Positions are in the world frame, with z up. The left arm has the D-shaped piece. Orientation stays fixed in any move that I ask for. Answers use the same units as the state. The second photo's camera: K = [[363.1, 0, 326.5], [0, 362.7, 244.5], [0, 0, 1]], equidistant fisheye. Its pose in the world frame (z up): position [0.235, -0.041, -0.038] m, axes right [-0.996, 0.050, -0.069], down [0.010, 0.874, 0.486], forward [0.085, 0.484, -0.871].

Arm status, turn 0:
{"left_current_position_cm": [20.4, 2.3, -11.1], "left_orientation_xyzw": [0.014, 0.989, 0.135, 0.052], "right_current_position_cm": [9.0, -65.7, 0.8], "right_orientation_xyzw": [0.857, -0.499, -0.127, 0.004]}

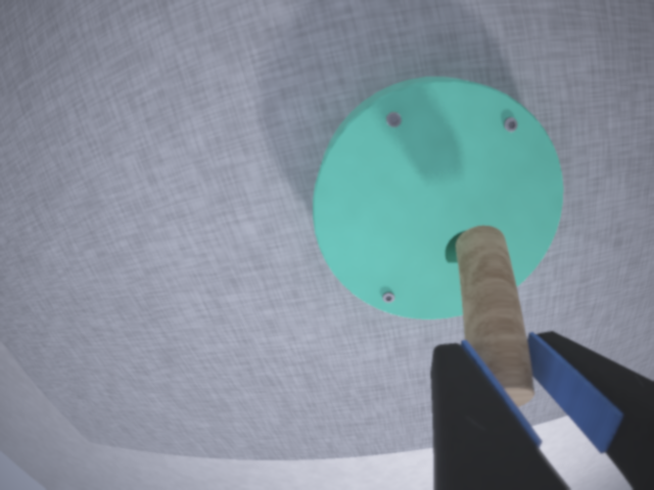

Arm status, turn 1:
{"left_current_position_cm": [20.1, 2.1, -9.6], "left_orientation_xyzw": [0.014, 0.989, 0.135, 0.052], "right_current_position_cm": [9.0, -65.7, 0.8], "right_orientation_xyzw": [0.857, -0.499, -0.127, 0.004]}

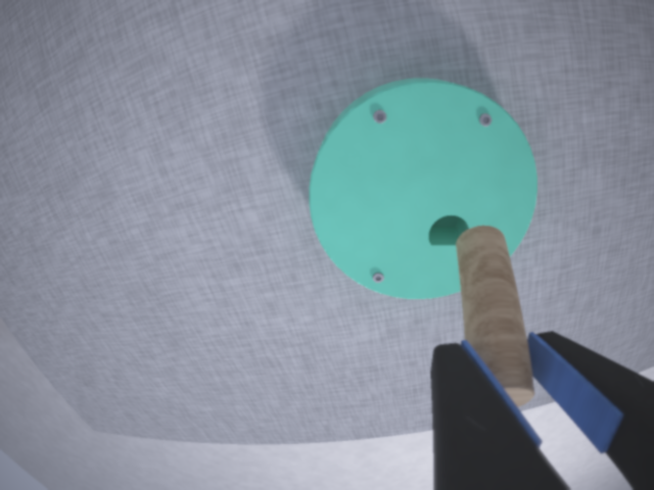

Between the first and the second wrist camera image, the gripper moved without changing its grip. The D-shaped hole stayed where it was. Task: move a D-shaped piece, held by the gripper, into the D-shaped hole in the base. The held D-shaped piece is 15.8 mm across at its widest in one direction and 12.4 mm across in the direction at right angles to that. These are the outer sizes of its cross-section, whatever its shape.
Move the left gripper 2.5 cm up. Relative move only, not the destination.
[0.0, 0.0, 2.5]

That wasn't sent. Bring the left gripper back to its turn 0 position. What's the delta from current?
[0.3, 0.2, -1.5]
